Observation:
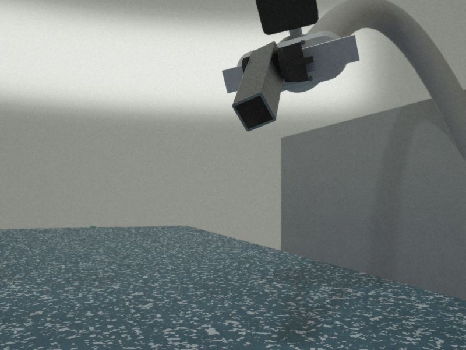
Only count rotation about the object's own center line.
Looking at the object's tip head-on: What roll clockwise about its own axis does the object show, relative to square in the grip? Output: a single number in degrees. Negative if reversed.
-10.2
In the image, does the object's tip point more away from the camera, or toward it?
Toward
